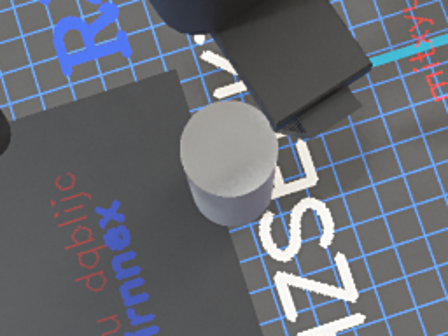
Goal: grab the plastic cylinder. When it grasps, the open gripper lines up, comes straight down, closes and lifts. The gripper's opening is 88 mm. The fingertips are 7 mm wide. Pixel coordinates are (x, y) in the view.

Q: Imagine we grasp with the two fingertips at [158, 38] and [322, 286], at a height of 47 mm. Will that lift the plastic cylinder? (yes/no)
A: yes
